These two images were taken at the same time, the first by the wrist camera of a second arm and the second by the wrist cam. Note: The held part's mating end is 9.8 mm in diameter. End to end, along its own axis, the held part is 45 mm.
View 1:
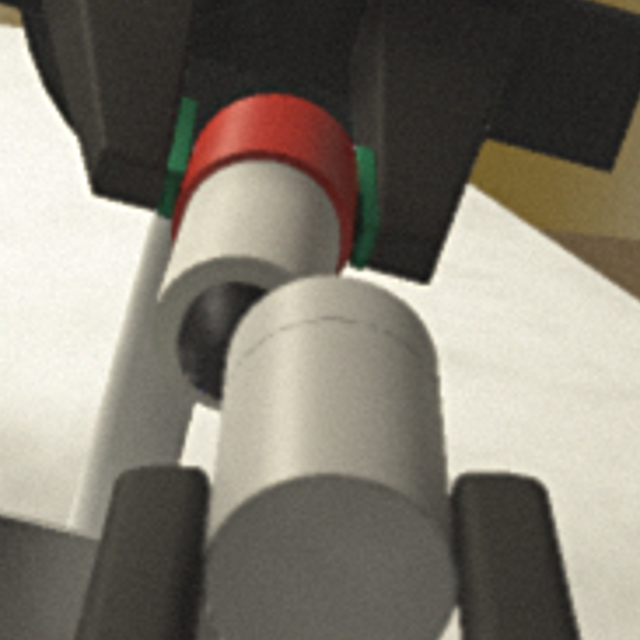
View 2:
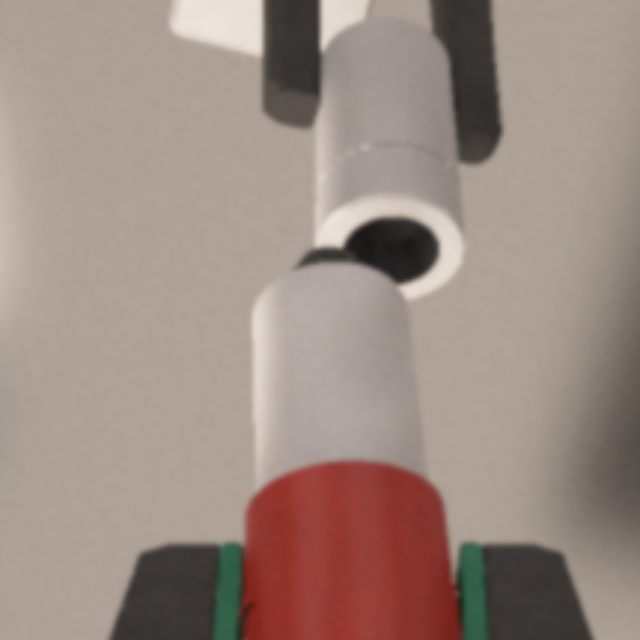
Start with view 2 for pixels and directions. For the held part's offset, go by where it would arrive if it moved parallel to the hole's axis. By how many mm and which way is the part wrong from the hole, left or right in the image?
6.5 mm left
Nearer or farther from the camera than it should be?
nearer
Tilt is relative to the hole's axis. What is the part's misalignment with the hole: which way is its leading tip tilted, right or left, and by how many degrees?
Left, 3 degrees
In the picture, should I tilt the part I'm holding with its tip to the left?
No
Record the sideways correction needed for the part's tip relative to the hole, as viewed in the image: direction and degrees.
Right, 3°
